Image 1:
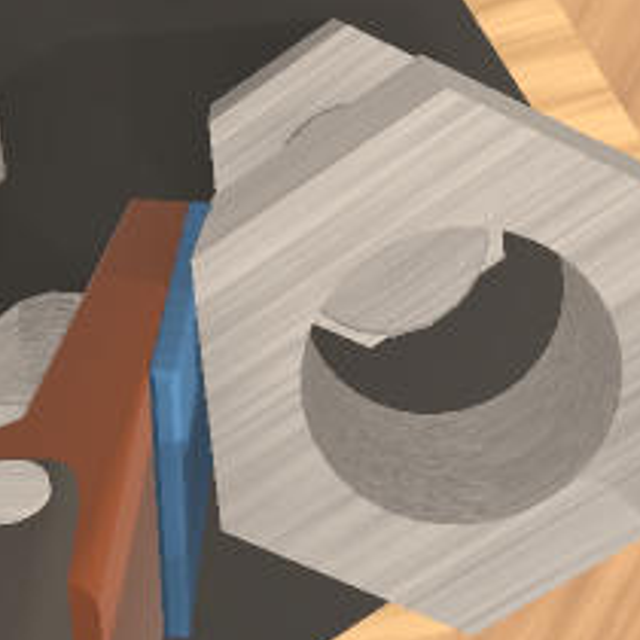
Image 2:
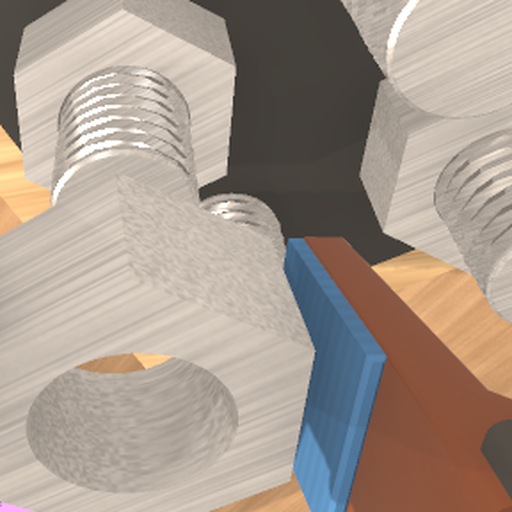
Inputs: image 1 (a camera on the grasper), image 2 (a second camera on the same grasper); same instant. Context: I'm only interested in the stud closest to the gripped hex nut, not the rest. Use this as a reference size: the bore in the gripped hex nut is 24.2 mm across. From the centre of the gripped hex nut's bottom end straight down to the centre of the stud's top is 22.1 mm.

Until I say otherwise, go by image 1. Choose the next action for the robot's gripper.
Swing the gripped hex nut's tail end 5° to the right and 3° toward the top of the picture, pivoting on its leading end. Move the gripped hex nut 0.9 mm to the left. Then push it straight on.
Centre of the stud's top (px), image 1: x=388, y=238
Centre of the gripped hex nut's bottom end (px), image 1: x=432, y=294
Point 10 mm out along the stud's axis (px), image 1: x=402, y=260
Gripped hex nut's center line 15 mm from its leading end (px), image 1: x=452, y=354
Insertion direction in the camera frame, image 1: [-0.08, -0.23, 0.97]
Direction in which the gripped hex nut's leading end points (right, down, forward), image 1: [0.00, -0.27, 0.96]
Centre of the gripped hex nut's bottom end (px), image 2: x=117, y=310
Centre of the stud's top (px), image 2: x=123, y=213
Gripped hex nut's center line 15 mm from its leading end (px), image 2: x=127, y=393
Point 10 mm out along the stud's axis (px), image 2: x=123, y=254
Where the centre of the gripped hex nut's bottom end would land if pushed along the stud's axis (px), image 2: x=118, y=213
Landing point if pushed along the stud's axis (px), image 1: x=396, y=238
